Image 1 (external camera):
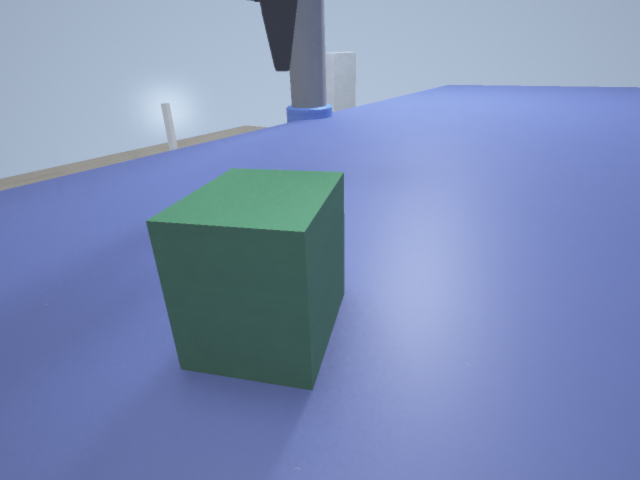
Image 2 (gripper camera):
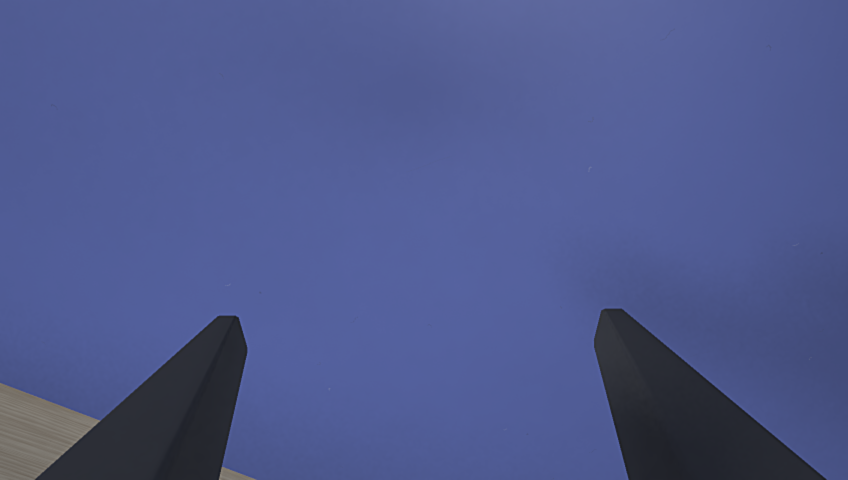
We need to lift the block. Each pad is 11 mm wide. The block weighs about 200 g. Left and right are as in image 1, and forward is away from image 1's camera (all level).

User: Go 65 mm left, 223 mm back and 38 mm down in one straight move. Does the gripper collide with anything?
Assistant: No.
